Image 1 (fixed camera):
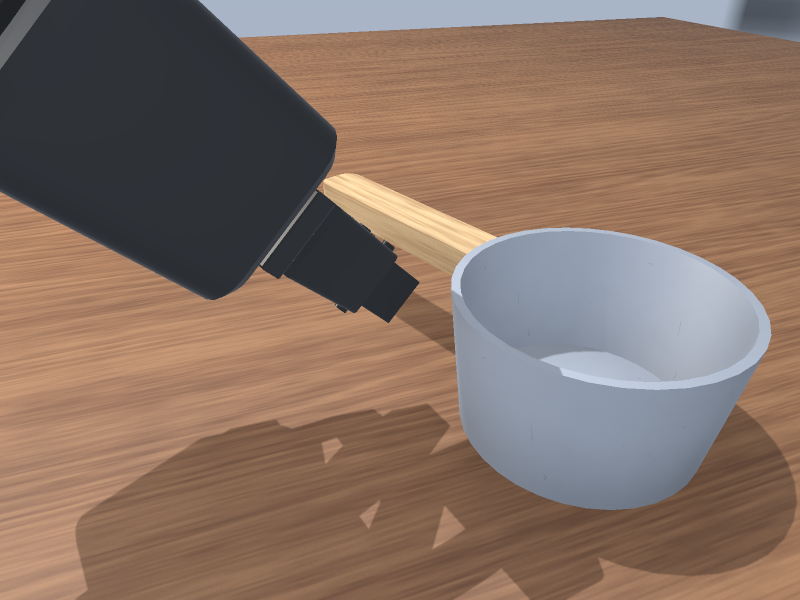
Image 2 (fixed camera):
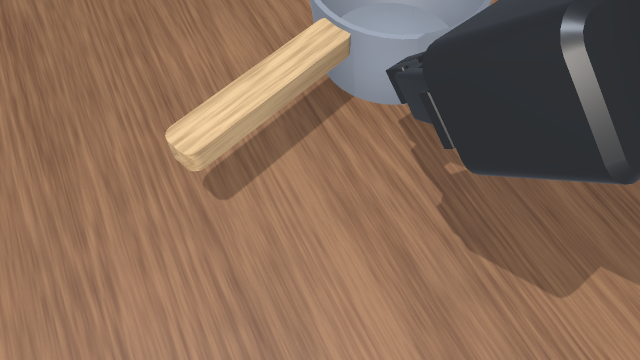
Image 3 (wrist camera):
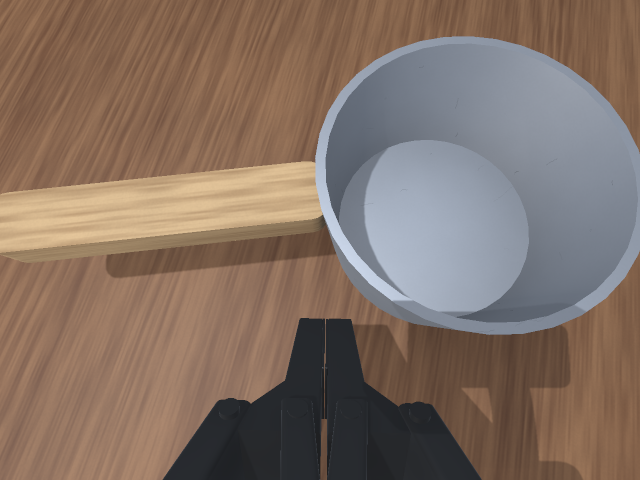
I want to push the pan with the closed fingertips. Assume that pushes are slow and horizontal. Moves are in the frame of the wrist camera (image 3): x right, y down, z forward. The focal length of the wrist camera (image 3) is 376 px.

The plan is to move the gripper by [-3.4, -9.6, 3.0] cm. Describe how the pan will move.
It slides, and turns clockwise by about 40° (seen from above).
